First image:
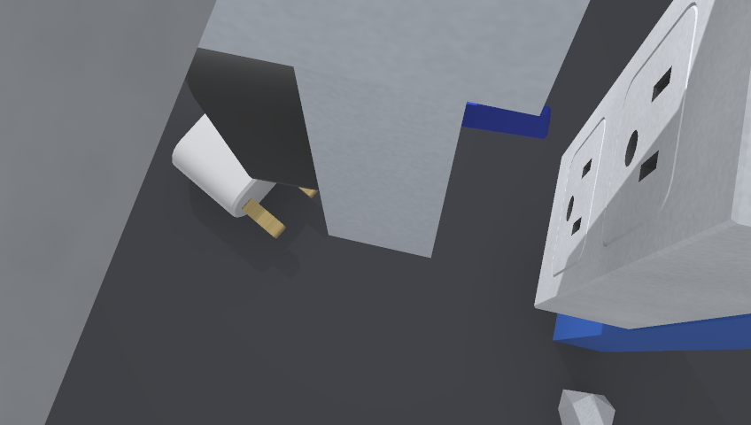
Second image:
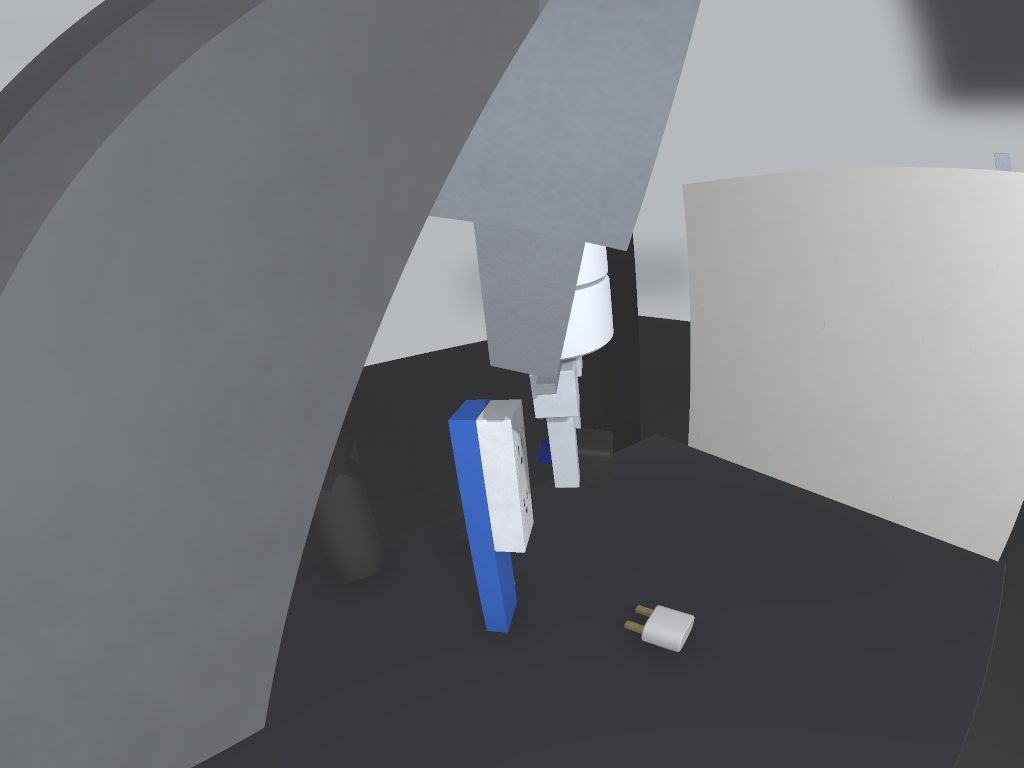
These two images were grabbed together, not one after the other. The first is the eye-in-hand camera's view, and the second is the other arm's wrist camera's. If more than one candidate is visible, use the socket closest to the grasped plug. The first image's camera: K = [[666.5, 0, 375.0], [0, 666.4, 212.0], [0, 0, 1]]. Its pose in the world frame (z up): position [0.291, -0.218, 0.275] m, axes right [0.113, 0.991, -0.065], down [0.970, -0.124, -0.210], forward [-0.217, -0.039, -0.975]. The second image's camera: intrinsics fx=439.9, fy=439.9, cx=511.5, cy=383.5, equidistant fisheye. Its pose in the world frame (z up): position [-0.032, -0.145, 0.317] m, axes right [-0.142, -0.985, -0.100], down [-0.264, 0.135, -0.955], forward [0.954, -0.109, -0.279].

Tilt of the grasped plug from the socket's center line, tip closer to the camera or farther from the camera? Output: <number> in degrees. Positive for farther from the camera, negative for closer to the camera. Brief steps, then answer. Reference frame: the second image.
If it were straight, the grasped plug would be seen about 81° from end-on
It's seen about 84° from end-on
Its back end leans 84 - 81 = 3° farther from the camera, so its tip points closer to the camera
Final answer: -3
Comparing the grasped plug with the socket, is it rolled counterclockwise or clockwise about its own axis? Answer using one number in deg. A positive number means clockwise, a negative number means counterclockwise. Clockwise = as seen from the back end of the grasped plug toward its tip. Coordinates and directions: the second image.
-10
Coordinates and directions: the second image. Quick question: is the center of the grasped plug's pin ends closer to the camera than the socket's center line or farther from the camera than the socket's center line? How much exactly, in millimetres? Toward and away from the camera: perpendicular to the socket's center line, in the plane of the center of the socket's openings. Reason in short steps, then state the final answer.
The second image: tip at (539, 453), socket at (521, 453)
The first image: tip at (552, 105), socket at (643, 136)
Let g be the gap along the axis, d the offset away from the second image's camera, and s the offset downward in the second image
s ≈ 0.5 mm
In the second image it looks 13.5 mm out along the axis: 0.98 g + 0.2 d = 13.5
In the first image it looks -2.0 mm across the axis (down is positive): 1.0 d - 0.07 s = -2.0
Solving: g = 14.2 mm, d = -2.0 mm
Final answer: 2.0 mm closer
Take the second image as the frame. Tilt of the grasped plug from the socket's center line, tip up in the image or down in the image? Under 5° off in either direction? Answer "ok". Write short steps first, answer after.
Tip at (539, 453)
50 mm back along its center line: (607, 460)
If it were straight, that would be at (608, 452)
The difference has a component of 7.9 px down in the image
At about 1.38 px/mm, that's 7.9 / 1.38 = 5.7 mm
Its back end leans asin(5.7 / 50) = 7° that way, so its tip points up in the image
Final answer: up
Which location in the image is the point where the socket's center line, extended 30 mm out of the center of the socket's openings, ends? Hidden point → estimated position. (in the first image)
(448, 98)
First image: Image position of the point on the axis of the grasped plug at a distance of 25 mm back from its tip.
(396, 83)
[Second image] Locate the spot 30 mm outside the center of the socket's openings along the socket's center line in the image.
(561, 452)
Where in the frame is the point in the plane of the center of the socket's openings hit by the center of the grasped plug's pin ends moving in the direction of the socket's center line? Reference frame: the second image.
(520, 453)
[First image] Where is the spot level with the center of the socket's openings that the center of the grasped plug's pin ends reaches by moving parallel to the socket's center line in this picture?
(646, 123)
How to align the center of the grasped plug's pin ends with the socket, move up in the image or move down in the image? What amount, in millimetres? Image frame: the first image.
2.0 mm down
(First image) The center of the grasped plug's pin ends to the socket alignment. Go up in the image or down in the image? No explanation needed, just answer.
down
